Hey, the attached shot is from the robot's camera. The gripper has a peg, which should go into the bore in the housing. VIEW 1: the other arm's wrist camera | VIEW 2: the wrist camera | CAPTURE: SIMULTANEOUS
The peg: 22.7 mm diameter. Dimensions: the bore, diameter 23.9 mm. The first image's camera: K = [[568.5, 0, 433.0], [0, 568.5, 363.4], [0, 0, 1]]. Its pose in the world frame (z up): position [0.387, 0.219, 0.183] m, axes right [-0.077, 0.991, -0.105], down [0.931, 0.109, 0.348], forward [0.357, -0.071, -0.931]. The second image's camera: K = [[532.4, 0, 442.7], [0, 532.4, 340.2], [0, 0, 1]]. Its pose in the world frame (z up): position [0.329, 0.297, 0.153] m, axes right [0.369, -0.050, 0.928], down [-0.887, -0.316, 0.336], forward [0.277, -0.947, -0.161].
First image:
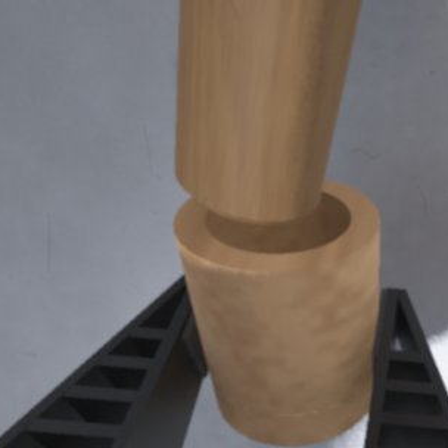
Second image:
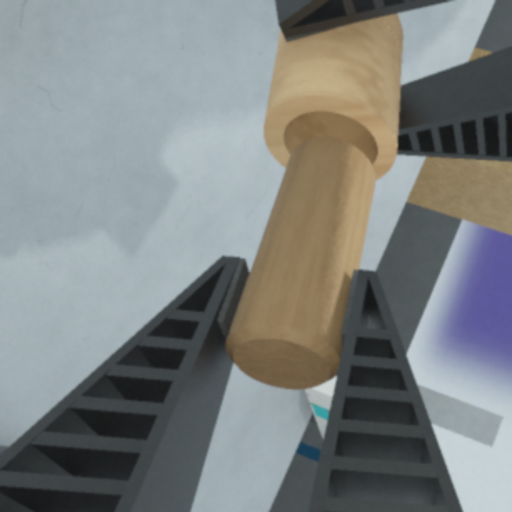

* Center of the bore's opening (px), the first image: (280, 216)
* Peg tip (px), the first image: (249, 192)
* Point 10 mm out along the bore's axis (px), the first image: (273, 158)
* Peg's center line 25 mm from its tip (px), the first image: (269, 29)
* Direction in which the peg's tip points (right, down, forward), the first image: [-0.32, 0.70, 0.64]
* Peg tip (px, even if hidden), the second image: (333, 170)
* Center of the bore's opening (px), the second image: (331, 146)
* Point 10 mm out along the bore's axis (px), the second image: (327, 178)
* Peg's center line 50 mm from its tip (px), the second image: (293, 321)
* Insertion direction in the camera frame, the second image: [0.02, -0.93, 0.36]
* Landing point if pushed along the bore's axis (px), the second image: (334, 159)
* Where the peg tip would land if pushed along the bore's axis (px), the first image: (252, 211)
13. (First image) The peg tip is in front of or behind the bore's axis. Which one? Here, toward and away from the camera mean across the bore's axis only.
Behind
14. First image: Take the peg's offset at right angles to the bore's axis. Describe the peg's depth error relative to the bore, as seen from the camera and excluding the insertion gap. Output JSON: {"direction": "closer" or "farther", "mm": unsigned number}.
{"direction": "farther", "mm": 2.2}
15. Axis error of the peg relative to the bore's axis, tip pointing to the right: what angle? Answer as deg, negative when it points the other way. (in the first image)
-13
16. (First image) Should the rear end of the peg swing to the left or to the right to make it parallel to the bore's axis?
Left
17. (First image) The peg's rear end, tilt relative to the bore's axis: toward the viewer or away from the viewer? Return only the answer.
Toward
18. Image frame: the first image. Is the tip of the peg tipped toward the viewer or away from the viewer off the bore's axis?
Away
